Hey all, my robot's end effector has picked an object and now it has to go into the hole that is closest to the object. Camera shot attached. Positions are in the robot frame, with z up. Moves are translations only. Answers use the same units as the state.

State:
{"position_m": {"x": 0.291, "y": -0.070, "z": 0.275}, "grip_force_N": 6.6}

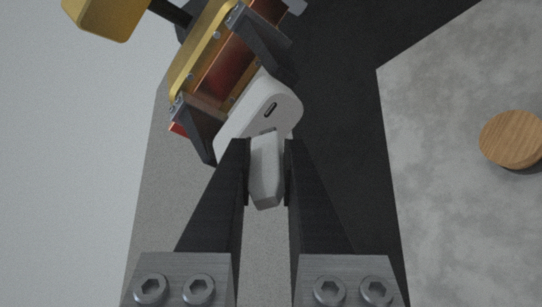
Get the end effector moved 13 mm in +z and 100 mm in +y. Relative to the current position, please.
{"x": 0.000, "y": 0.100, "z": 0.013}
